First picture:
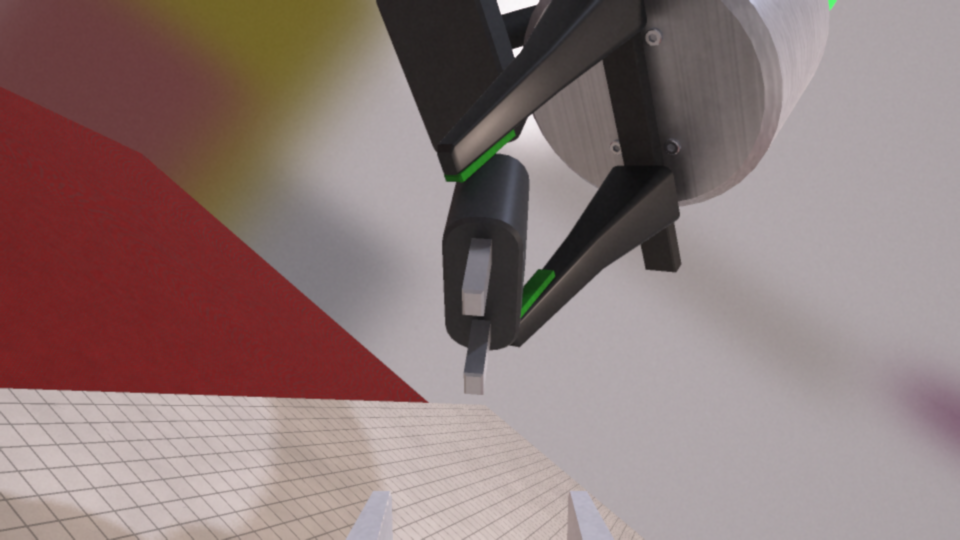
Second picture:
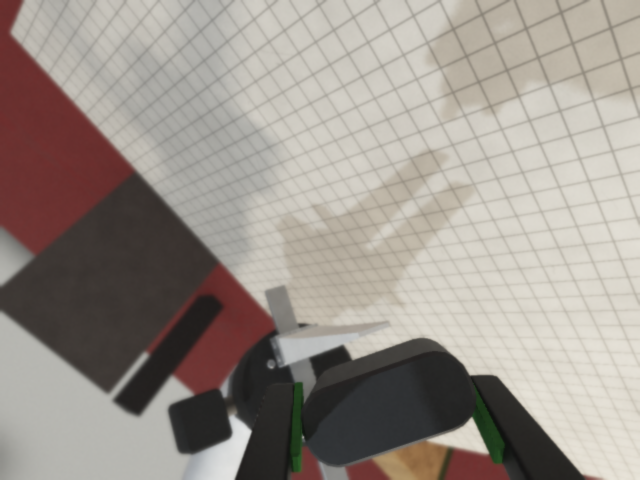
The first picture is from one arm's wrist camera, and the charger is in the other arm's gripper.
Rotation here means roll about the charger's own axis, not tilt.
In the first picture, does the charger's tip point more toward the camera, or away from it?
Toward

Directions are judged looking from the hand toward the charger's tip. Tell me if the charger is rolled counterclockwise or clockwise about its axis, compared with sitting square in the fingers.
Counterclockwise

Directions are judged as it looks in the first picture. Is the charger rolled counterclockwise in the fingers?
No
